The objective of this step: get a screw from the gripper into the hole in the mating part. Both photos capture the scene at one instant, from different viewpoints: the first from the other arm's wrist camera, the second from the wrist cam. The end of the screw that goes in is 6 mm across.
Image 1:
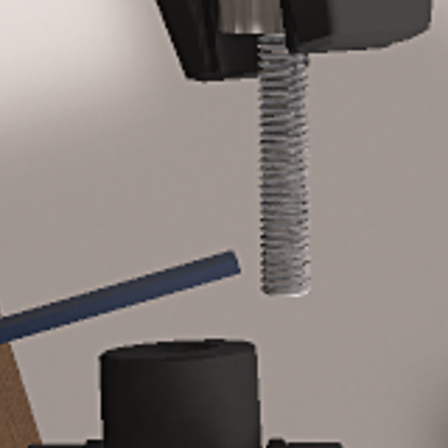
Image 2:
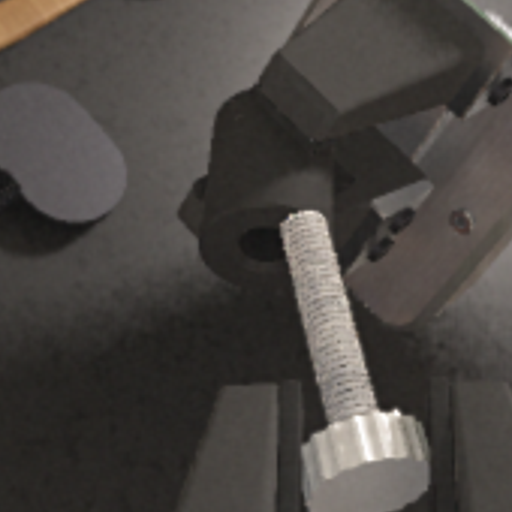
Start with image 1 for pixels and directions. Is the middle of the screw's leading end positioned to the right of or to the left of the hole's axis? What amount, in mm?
right, 13.1 mm
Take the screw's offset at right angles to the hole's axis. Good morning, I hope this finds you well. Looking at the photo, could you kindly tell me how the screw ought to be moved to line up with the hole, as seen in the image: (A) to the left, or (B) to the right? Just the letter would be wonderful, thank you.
A
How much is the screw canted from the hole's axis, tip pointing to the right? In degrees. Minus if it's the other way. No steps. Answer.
-2
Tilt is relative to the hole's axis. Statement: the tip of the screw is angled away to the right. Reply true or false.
false
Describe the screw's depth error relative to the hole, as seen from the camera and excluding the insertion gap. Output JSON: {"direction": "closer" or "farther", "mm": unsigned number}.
{"direction": "farther", "mm": 1.1}
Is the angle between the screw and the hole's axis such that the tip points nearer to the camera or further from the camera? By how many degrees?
further, 14°
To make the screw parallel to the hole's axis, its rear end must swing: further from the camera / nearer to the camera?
further
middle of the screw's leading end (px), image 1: (285, 290)
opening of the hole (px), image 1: (177, 348)
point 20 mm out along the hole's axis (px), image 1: (168, 177)
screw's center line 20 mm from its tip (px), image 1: (283, 123)
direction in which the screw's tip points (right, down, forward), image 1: [0.02, 0.99, 0.14]
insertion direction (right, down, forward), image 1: [0.06, 0.99, -0.10]
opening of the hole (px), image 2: (265, 250)
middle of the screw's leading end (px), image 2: (303, 224)
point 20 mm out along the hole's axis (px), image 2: (257, 373)
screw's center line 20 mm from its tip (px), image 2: (338, 360)
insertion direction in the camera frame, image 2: [-0.01, -0.65, 0.76]
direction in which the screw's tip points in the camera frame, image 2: [-0.23, -0.70, 0.68]
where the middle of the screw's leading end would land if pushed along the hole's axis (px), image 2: (304, 191)
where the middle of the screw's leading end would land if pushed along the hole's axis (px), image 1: (288, 340)
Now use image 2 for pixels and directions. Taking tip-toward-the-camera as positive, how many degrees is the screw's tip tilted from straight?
4 degrees
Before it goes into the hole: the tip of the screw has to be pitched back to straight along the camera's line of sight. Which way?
Away from the lens
